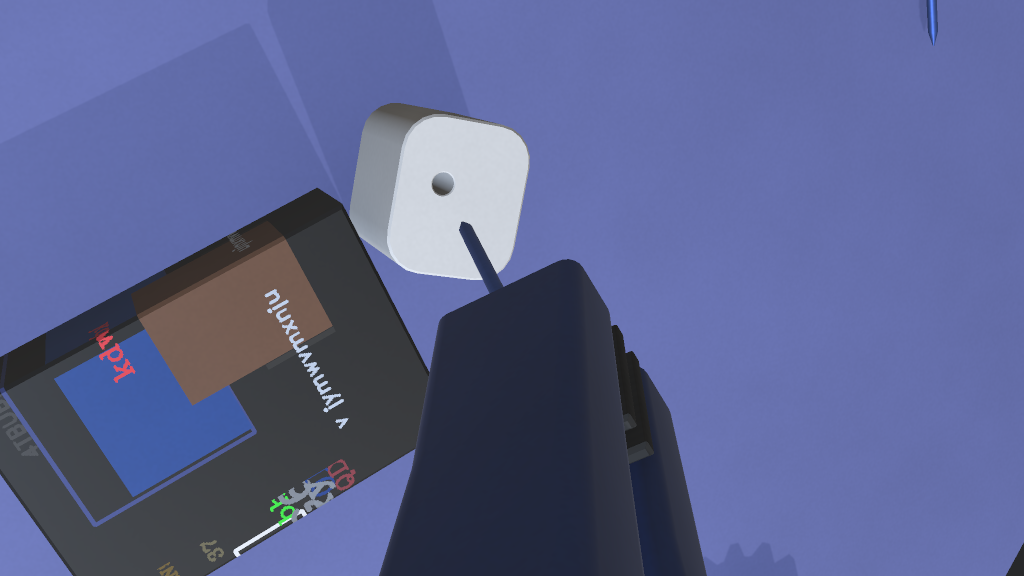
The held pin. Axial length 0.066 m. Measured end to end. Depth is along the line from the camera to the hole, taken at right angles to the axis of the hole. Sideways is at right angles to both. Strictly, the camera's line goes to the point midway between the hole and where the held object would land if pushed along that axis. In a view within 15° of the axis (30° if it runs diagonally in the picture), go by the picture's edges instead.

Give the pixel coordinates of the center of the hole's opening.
(443,183)
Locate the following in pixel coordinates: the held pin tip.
(462,222)
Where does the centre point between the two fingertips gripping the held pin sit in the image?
(557,372)
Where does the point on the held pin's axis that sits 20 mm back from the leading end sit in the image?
(488,275)
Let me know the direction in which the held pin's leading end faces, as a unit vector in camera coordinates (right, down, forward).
[-0.22, -0.40, 0.89]
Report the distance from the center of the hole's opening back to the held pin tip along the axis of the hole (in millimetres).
13.8 mm
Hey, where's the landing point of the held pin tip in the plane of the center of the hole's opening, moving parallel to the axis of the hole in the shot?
(433,207)
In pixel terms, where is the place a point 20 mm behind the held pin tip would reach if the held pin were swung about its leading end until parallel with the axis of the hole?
(511,247)
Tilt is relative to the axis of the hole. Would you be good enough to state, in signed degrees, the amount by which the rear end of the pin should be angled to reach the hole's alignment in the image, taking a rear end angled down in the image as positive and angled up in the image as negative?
-13°
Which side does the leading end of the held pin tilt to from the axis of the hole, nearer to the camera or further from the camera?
further
